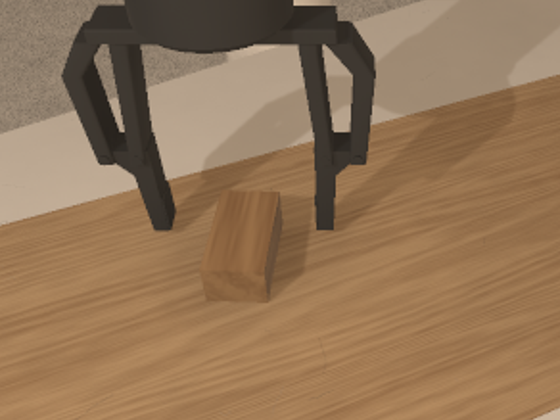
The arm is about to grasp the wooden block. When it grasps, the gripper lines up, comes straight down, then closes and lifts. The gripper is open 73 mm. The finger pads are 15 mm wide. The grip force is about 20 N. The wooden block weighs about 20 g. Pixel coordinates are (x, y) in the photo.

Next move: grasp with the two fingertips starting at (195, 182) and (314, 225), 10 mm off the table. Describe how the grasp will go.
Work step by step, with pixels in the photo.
Way in: clear.
The fingers overlap it by 10 mm from their tips.
They meet a corner or a slope.
That's too steep for friction to hold.
Answer: It slips out as the fingers close.
